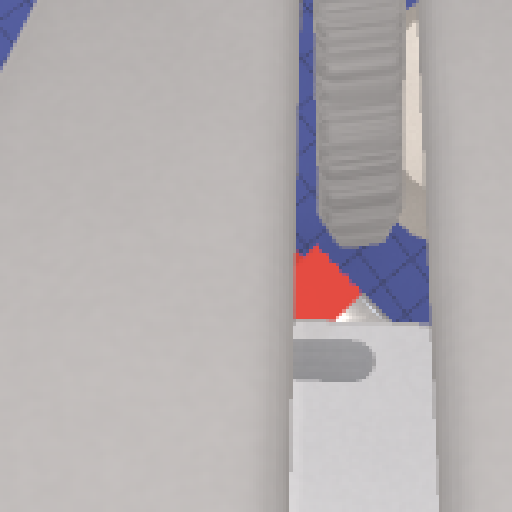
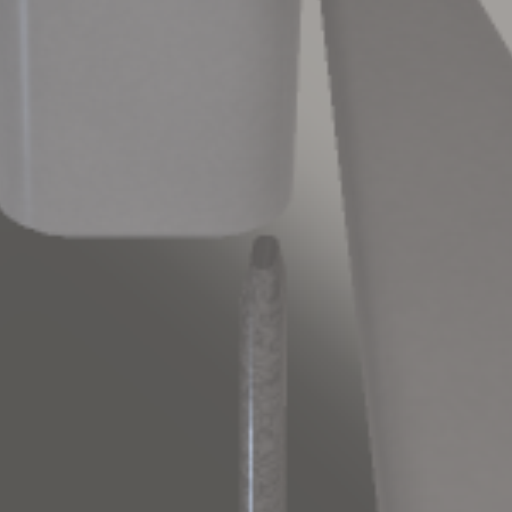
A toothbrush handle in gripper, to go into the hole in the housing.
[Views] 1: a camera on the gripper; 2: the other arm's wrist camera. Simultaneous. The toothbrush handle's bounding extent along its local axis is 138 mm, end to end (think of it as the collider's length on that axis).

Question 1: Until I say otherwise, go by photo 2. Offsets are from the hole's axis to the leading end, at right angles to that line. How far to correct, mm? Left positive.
4 mm
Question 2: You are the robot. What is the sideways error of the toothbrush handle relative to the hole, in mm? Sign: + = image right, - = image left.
+4 mm
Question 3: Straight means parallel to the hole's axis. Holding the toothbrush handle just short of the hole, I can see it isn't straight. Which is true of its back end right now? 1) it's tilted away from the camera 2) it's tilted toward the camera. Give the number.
2
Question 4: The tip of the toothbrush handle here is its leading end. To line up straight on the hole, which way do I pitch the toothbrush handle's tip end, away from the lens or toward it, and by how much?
Toward the lens, 3.2°
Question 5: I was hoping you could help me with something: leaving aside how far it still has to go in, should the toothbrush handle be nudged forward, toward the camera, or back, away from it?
forward
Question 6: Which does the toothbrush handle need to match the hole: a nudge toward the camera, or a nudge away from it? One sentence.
It needs a nudge toward the camera.
